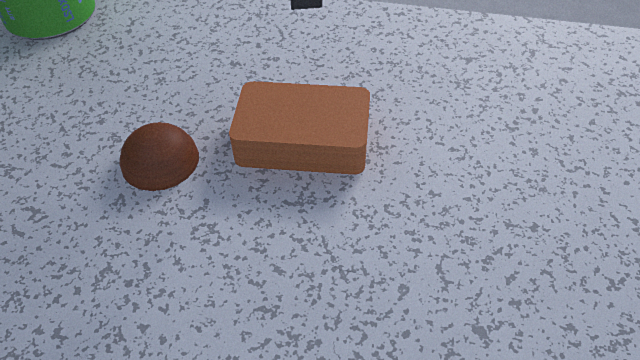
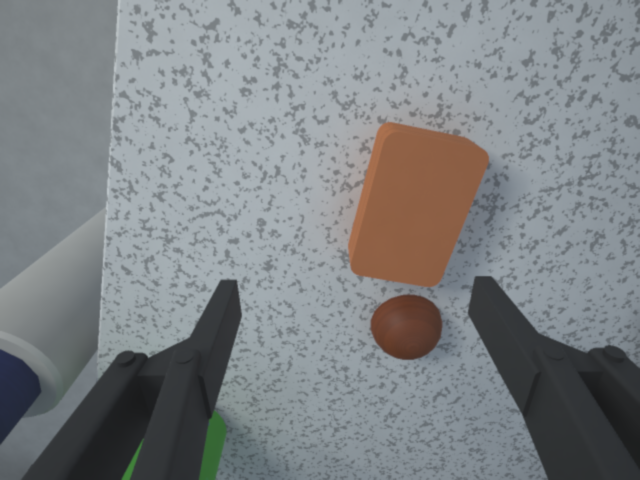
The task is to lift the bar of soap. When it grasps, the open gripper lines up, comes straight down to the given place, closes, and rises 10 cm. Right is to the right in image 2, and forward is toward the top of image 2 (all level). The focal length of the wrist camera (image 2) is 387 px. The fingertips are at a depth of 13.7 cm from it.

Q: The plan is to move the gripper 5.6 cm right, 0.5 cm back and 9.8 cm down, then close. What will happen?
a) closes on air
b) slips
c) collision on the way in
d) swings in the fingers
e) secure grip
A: c

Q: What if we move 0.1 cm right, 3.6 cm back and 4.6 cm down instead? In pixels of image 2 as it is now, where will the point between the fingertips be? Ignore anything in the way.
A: (347, 302)

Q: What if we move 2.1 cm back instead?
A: (352, 343)
